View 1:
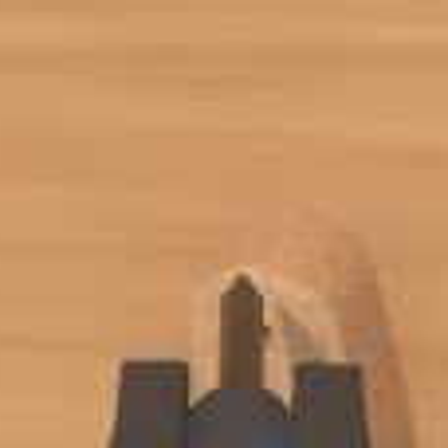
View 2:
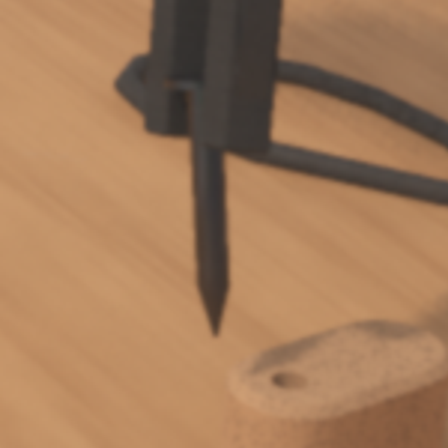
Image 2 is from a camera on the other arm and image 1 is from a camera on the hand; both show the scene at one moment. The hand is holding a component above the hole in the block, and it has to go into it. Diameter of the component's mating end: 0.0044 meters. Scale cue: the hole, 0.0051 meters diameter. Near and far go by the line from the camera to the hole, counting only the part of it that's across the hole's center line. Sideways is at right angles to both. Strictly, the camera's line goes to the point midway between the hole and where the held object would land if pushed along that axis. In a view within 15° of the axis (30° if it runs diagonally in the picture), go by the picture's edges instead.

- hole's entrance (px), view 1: (250, 336)
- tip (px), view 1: (242, 275)
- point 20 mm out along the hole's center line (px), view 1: (194, 423)
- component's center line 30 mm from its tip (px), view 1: (240, 424)
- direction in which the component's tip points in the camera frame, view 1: [0.07, -0.46, 0.89]
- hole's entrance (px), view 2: (289, 380)
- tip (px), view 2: (215, 337)
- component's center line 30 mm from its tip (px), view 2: (205, 93)
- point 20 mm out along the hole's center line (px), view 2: (304, 238)
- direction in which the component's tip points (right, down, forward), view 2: [0.01, 0.92, 0.39]
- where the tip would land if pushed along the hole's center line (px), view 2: (211, 388)
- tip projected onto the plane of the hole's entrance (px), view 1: (262, 246)
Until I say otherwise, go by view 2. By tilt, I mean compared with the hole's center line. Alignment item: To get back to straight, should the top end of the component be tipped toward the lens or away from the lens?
The top end should be tipped 15° toward the lens.
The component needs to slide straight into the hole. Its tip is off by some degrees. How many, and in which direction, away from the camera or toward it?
15 degrees, toward the camera.
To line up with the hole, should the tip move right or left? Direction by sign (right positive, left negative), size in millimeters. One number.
10.0
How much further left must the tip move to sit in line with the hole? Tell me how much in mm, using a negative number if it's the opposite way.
-10.0
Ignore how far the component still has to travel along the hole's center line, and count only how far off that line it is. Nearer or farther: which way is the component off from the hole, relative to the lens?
Nearer
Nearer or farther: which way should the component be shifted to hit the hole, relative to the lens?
Farther
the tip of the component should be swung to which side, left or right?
left
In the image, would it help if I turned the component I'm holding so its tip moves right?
No
